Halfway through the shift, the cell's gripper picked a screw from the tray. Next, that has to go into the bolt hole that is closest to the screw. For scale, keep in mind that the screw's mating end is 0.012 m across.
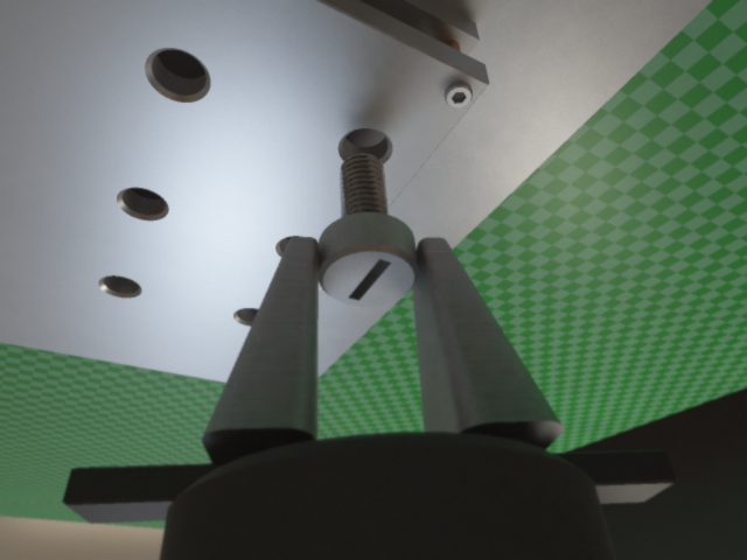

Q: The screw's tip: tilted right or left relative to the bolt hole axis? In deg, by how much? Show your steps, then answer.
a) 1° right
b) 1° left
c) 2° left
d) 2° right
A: Tip at [361, 169]
30 mm back along its center line: [367, 257]
If it were straight, that would be at [363, 261]
The difference has a component of 4.2 px right
At about 4.31 px/mm, that's 4.2 / 4.31 = 1.0 mm
Its rear end leans asin(1.0 / 30) = 2° that way, so its tip points left
Answer: c
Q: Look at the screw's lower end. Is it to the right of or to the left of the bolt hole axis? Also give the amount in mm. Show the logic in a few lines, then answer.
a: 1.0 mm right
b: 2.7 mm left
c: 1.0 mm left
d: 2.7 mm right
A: Tip at [361, 169], bolt hole at [365, 149]
Gap along the axis ≈ 7.7 mm
Pushed straight in, it lands at [361, 149]
Its miss has a component of 3.8 px left
Scale that way ≈ 3.67 px/mm
Offset = 3.8 / 3.67 = 1.0 mm
Answer: c
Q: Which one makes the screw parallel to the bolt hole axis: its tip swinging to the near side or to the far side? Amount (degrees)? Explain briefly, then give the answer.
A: Tip at [361, 169]
30 mm back along its center line: [367, 257]
If it were straight, that would be at [363, 261]
The difference has a component of 3.5 px to the near side
At about 2.58 px/mm, that's 3.5 / 2.58 = 1.4 mm
Its rear end leans asin(1.4 / 30) = 3° that way, so its tip points to the far side
Answer: near side, 3°
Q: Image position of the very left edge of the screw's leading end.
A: [340, 170]
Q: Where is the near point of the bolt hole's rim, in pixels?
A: [365, 131]
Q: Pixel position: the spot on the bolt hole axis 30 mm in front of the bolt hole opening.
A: [367, 234]
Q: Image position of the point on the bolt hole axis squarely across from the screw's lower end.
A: [365, 169]
